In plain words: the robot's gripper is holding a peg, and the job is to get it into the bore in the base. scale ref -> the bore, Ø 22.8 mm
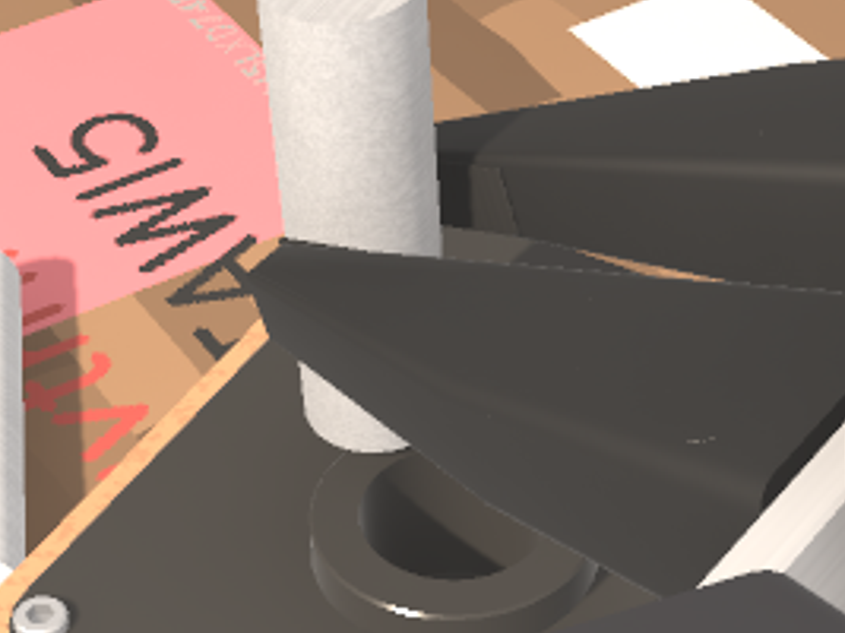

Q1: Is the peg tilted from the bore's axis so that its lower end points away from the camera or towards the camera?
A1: Away

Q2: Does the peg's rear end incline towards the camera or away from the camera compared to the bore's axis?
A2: Towards

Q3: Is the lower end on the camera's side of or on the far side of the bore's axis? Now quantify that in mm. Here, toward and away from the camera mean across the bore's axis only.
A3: 17.7 mm to the far side

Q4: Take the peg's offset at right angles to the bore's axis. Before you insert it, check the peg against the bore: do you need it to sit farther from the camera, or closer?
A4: Closer

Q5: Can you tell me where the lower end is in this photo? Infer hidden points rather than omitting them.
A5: (377, 401)

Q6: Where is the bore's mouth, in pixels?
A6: (454, 511)

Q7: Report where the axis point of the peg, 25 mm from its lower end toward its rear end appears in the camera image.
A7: (363, 244)

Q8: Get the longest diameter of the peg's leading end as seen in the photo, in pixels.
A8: 146

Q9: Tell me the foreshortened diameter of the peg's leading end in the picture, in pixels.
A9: 99

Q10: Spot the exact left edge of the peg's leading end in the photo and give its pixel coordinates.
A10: (304, 405)

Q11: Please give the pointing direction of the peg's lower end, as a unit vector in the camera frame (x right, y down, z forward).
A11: [0.04, 0.69, 0.72]

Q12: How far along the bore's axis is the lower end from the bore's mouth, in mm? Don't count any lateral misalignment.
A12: 2.3 mm

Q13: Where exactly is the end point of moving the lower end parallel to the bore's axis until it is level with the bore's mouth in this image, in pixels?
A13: (378, 414)

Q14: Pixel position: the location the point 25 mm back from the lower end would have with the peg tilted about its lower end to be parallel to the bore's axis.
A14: (370, 240)

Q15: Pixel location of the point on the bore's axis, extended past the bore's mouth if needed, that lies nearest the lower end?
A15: (454, 498)
